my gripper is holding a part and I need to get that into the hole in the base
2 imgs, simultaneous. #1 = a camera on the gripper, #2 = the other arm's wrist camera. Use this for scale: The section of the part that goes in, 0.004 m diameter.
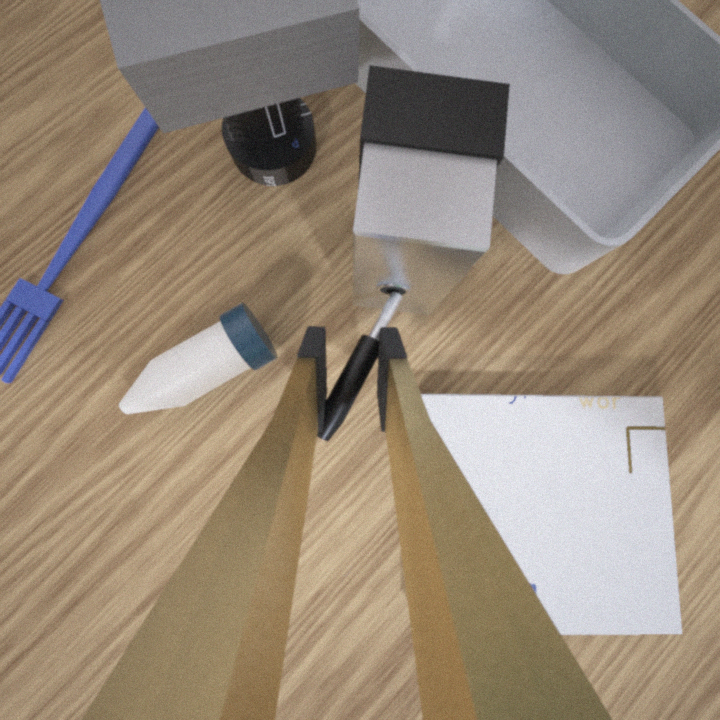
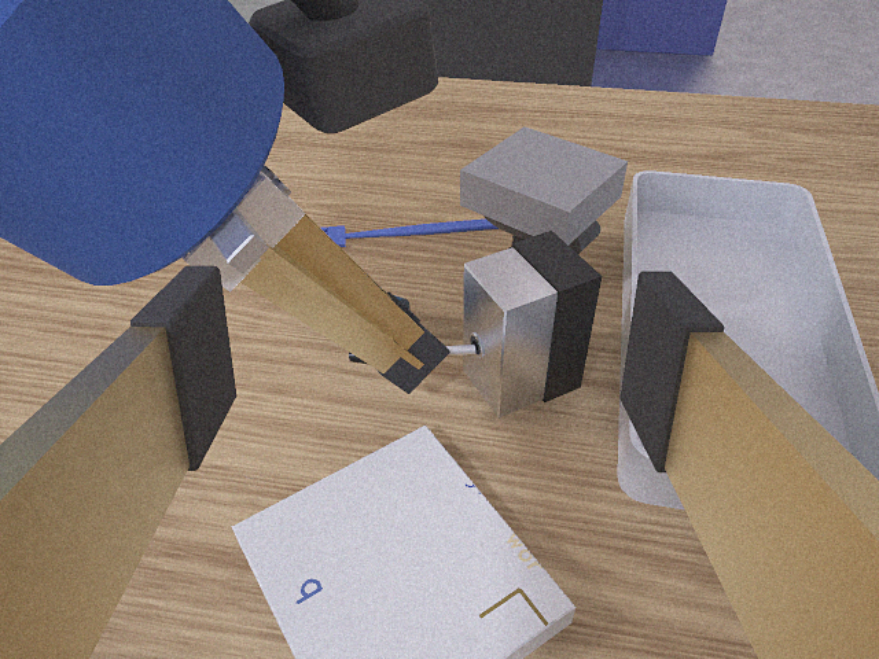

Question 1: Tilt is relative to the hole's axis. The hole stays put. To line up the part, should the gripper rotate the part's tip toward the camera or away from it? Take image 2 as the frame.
Rotate the tip 12° away from the camera.

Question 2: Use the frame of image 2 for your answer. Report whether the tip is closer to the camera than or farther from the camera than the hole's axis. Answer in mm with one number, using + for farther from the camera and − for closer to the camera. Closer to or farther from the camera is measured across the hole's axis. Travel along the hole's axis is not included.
-0.8

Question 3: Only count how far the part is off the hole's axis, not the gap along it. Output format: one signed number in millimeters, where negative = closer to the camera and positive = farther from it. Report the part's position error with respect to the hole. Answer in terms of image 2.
-0.8

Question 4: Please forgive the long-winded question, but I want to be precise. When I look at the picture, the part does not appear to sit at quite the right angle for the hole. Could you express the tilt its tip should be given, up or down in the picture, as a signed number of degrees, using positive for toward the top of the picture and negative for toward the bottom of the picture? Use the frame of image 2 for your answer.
+18°

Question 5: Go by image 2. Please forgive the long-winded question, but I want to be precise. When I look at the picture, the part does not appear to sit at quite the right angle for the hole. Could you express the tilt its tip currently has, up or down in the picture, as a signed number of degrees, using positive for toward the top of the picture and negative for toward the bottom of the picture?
-18°
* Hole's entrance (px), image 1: [392, 291]
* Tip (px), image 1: [397, 294]
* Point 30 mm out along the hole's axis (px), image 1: [382, 381]
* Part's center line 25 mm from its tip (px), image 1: [362, 359]
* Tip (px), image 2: [475, 349]
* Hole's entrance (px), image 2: [475, 345]
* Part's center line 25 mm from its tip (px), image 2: [416, 352]
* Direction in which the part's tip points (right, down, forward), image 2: [0.99, -0.04, 0.11]
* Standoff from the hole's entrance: 0.7 mm
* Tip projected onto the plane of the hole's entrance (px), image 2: [477, 348]
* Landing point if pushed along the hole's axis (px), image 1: [397, 292]

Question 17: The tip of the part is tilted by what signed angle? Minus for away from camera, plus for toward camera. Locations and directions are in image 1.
-5°

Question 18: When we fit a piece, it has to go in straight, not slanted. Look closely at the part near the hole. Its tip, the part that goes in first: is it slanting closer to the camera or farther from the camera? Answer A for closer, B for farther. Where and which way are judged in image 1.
B

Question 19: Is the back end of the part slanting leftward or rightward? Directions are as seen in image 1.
It slants leftward.

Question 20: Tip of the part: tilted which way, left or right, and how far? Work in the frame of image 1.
21° to the right
